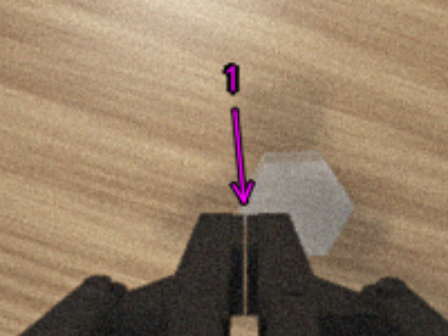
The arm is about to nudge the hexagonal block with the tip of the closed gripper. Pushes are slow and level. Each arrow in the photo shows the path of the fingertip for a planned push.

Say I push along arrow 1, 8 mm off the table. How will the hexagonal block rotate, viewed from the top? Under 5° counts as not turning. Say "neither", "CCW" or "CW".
CCW
